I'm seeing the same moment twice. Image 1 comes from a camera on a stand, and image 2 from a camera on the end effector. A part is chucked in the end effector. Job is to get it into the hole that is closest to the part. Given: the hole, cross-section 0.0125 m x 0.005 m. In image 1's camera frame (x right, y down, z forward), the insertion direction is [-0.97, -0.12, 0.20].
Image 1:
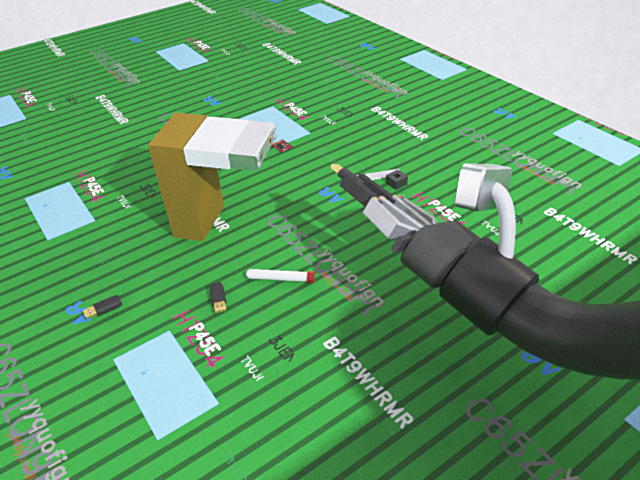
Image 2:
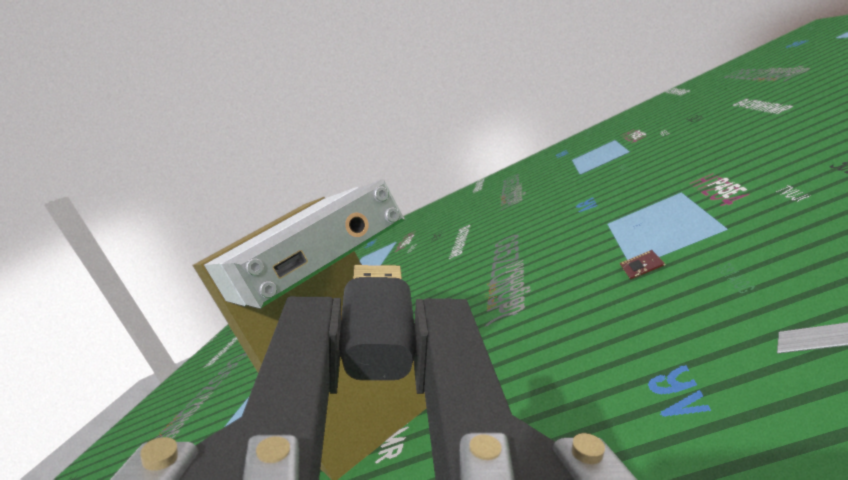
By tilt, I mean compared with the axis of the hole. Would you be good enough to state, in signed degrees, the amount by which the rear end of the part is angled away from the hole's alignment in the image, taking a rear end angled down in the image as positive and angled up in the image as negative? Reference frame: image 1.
+28°

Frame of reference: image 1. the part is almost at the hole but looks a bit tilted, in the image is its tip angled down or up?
its tip is angled up.

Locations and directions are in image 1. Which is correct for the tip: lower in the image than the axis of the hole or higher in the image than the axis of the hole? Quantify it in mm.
Lower, 3.1 mm

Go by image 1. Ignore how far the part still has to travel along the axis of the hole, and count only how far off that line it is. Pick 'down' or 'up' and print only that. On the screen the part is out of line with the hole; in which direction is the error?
down

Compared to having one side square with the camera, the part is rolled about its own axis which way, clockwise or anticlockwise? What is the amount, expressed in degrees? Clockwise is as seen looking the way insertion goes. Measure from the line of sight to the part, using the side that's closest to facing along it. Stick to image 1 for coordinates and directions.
Unclear from this view: probably between 4° anticlockwise and 46° anticlockwise. A closer look or another angle would help.

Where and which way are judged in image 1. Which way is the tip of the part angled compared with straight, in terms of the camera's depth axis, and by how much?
Away from the camera, 21°

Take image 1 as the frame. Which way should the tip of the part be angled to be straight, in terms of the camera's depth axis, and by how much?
Toward the camera, 21°

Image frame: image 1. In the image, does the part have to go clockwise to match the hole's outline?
No.

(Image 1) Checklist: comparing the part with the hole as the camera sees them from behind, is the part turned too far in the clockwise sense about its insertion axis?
Yes

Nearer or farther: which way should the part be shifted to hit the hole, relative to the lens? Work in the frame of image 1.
Nearer

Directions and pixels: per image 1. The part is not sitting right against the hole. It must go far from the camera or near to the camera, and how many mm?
Near to the camera, by 2.1 mm.
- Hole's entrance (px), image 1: (261, 155)
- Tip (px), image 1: (334, 165)
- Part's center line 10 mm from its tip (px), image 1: (340, 170)
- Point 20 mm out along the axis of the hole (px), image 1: (279, 157)
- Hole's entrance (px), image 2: (290, 264)
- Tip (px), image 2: (377, 272)
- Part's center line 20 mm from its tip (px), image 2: (377, 311)
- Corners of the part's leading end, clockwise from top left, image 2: (354, 264), (400, 265), (399, 280), (354, 279)
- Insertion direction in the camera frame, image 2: [-0.46, 0.05, 0.89]
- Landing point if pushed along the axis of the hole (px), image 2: (294, 272)
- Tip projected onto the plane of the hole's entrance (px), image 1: (262, 158)

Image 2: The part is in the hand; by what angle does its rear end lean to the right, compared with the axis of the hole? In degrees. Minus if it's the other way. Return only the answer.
-20
